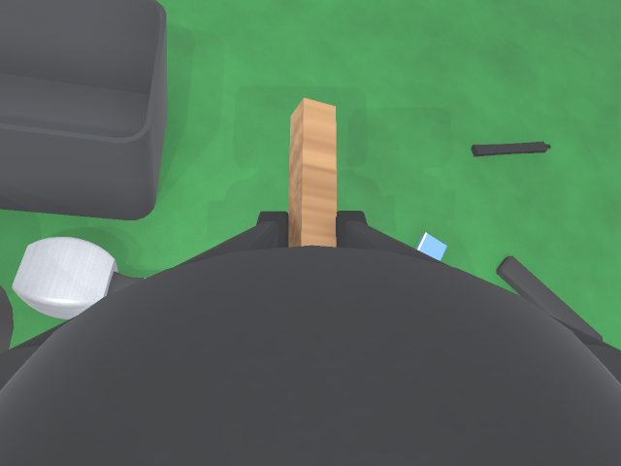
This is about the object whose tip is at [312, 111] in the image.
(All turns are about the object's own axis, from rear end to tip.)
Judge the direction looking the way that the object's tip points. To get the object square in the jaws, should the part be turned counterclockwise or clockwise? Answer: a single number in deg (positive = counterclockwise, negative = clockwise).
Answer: +24
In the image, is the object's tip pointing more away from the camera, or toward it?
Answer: away
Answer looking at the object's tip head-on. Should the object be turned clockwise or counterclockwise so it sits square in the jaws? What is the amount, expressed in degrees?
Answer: clockwise, 24 deg
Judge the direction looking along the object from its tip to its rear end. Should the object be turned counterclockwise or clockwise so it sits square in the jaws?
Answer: clockwise
